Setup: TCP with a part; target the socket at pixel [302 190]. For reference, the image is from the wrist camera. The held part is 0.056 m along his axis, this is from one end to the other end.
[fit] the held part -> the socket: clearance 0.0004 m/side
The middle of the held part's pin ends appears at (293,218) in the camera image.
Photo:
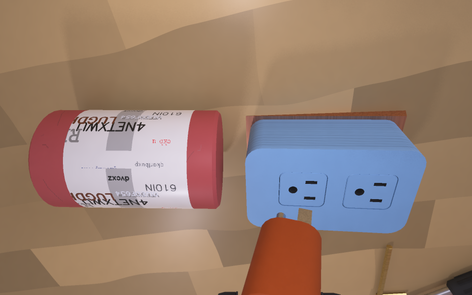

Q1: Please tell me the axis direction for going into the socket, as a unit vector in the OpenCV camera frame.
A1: [0.12, -0.50, 0.86]
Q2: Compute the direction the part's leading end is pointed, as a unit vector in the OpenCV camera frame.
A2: [0.28, -0.41, 0.87]
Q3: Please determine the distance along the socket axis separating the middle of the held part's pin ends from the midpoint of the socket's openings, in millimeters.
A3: 40 mm
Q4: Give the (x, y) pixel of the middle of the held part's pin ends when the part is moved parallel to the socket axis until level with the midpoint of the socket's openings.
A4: (289,171)
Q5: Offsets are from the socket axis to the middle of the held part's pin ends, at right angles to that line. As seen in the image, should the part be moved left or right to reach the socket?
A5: Right
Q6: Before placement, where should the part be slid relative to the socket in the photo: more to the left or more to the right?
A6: It should be slid more to the right.
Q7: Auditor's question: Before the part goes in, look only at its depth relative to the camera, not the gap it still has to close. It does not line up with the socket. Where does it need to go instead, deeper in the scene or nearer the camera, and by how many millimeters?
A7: Deeper in the scene, 15 mm
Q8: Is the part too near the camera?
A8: Yes
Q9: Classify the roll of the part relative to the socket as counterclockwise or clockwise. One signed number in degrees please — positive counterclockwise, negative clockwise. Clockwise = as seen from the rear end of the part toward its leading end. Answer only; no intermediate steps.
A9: -4
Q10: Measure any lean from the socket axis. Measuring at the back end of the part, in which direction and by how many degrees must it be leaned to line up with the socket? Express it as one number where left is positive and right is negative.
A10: -8°
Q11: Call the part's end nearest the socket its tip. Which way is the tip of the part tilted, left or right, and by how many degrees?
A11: Right, 8 degrees
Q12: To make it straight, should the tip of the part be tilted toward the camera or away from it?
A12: The tip should be tilted 7° toward the camera.
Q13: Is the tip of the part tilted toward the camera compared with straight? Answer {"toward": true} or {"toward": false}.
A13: {"toward": false}
